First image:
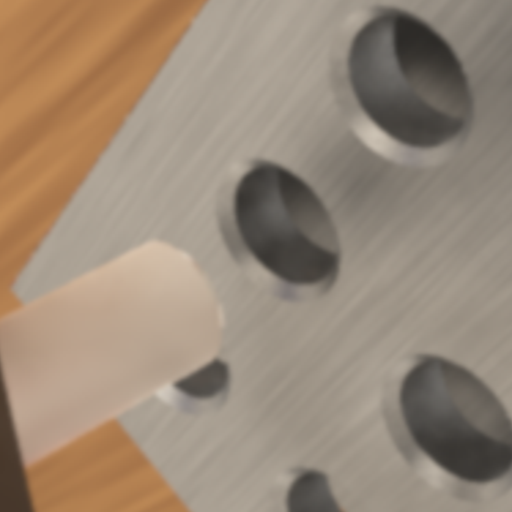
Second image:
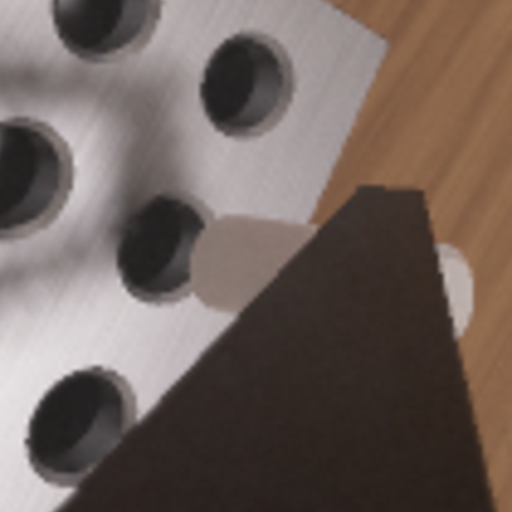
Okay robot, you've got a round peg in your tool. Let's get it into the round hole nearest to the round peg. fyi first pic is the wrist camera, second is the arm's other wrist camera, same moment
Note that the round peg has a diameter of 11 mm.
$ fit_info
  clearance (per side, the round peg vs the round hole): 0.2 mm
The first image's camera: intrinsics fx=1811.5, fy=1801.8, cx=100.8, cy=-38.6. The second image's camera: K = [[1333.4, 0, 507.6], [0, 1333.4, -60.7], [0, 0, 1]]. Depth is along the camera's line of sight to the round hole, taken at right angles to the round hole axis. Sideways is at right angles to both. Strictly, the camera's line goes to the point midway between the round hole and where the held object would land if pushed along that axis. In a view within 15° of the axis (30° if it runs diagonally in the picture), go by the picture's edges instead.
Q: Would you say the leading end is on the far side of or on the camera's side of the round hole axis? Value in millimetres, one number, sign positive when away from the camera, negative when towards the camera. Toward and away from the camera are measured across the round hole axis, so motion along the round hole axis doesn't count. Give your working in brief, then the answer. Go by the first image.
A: The first image: leading end at [189, 296], round hole at [276, 231]
The second image: leading end at [220, 260], round hole at [169, 248]
Let g be the gap along the axis, d the offset away from the first image's camera, and s the offset downward in the first image
s ≈ 0.4 mm
In the first image it looks 9.1 mm out along the axis: 0.74 g + 0.67 d = 9.1
In the second image it looks -0.8 mm across the axis (down is positive): -0.98 d - 0.22 s = -0.8
Solving: g = 11.6 mm, d = 0.7 mm
Answer: 0.7
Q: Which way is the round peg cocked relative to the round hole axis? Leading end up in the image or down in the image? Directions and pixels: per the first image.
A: down
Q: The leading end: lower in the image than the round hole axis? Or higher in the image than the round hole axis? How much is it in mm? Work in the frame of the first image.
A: lower, 0.4 mm
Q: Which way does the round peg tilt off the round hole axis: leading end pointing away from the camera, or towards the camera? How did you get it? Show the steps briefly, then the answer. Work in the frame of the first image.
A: If it were straight, the round peg would be seen about 51° from end-on
It's seen about 59° from end-on
Its tail end leans 59 - 51 = 8° away from the camera, so its leading end points towards the camera
Answer: towards
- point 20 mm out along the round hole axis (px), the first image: [123, 334]
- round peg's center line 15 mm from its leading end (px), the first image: [45, 373]
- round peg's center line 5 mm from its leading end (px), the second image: [249, 266]
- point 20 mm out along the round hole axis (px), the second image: [258, 283]
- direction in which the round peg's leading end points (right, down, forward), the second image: [-0.78, 0.03, 0.62]
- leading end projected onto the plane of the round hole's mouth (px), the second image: [170, 241]
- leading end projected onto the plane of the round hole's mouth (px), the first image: [274, 238]
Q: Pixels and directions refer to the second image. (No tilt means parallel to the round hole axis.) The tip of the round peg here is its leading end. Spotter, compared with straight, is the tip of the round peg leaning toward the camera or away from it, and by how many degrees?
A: Toward the camera, 7°
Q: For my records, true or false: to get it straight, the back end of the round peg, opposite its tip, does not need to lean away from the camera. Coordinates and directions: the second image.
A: True
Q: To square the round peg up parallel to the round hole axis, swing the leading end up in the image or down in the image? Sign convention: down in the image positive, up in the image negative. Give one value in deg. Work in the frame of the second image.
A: -7
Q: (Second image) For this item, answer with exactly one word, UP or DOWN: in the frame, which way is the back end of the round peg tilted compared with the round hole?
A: UP
